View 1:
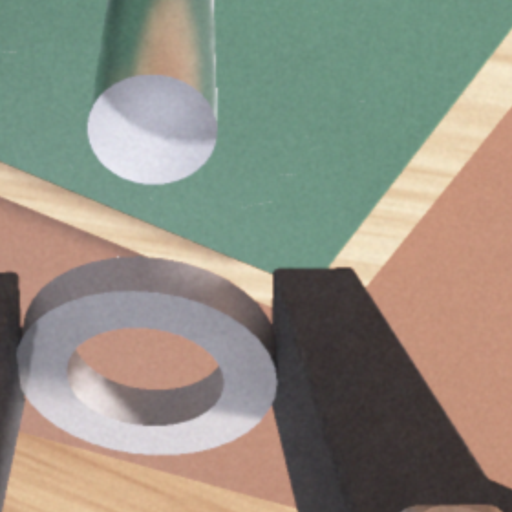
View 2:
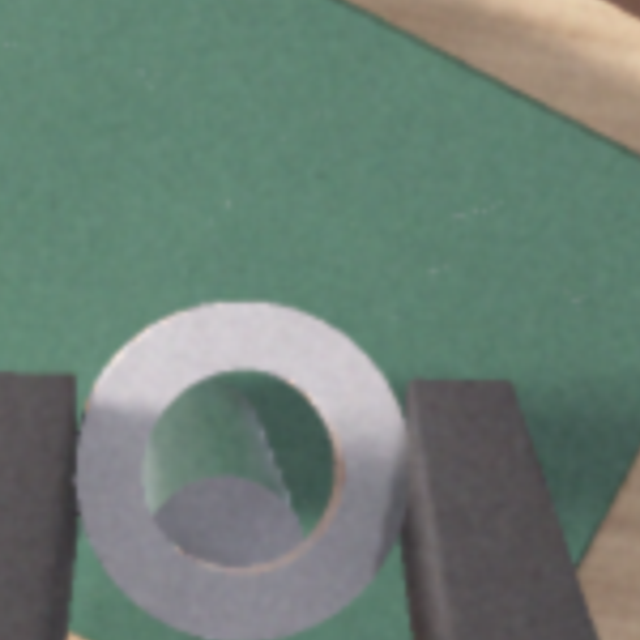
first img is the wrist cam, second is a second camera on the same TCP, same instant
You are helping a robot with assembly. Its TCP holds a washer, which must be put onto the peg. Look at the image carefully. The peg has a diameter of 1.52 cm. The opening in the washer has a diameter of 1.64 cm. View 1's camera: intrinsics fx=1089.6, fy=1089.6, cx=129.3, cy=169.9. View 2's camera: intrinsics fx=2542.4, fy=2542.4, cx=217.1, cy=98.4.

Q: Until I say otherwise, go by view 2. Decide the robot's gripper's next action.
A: Swing the washer's tail end 2.9° to the left and 7.4° toward the bottom of the picture, pivoting on its leading end. Shift the washer 13 mm toward the bottom of the picture. Then guide it straight on.

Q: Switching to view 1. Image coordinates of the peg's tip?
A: (152, 131)

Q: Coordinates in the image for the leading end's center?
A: (148, 342)

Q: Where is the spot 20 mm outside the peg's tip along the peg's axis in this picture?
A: (145, 235)

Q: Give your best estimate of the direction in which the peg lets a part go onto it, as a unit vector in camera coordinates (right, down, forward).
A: [0.05, -0.56, 0.82]

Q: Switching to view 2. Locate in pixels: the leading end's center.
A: (237, 467)

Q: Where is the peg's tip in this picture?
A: (223, 558)

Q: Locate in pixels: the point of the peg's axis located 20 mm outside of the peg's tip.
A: (236, 614)

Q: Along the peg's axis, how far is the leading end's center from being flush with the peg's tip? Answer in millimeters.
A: 22 mm

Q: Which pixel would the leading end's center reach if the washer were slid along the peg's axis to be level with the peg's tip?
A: (222, 419)

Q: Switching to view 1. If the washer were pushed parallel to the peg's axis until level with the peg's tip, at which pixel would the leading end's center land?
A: (155, 218)
